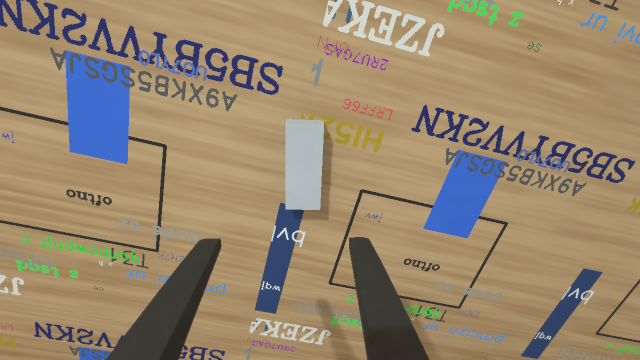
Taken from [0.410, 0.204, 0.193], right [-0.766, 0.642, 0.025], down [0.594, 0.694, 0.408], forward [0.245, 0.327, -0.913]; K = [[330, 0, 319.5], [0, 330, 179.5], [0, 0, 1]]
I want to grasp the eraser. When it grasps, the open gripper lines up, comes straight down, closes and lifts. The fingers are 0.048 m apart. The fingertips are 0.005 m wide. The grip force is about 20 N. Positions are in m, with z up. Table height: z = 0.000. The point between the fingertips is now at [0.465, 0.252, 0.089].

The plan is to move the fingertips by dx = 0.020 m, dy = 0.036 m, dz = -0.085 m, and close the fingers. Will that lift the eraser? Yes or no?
No

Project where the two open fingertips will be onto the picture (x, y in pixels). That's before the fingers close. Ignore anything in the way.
[271, 218] and [344, 217]

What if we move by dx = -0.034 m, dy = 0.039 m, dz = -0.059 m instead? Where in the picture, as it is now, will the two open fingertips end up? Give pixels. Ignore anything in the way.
[342, 190] and [428, 190]

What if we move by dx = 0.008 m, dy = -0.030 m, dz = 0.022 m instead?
[106, 237] and [273, 235]

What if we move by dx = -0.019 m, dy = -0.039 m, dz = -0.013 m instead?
[184, 123] and [318, 123]

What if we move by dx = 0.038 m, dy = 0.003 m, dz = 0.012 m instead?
[147, 322] and [276, 320]
